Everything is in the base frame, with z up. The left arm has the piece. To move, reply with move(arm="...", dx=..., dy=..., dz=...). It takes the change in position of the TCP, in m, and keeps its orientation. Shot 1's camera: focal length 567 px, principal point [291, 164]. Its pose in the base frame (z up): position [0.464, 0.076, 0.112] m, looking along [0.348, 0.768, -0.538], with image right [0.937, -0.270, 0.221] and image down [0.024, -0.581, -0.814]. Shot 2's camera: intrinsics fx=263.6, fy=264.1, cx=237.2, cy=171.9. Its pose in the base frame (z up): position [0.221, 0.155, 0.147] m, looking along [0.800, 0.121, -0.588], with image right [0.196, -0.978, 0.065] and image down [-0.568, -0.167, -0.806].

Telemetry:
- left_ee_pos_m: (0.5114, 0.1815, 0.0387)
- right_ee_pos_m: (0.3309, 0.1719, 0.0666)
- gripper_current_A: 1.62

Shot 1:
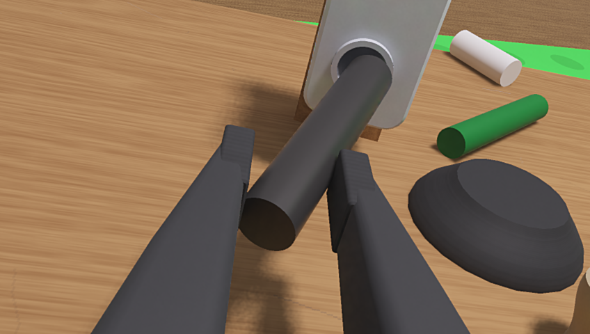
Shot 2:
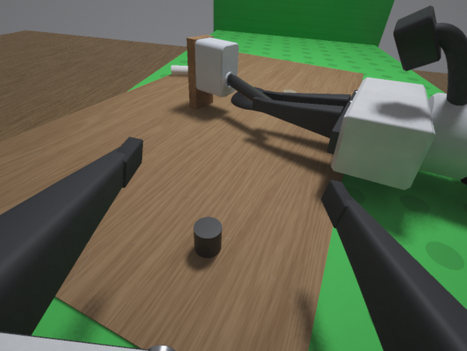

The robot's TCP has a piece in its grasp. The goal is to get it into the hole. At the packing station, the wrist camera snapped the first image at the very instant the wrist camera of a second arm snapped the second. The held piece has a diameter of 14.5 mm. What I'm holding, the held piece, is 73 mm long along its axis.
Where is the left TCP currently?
(0.5114, 0.1815, 0.0387)
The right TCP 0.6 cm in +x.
move(arm="right", dx=0.0060, dy=0.0000, dz=0.0000)
